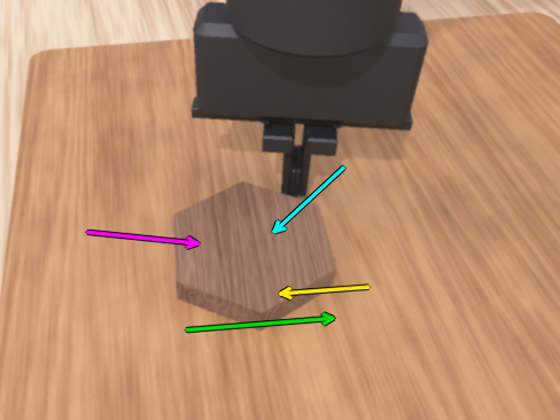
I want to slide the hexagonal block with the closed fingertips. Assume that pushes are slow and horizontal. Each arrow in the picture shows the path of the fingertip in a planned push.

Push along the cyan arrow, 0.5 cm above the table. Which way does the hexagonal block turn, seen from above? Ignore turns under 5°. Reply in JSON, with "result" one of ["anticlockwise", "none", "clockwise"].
{"result": "none"}
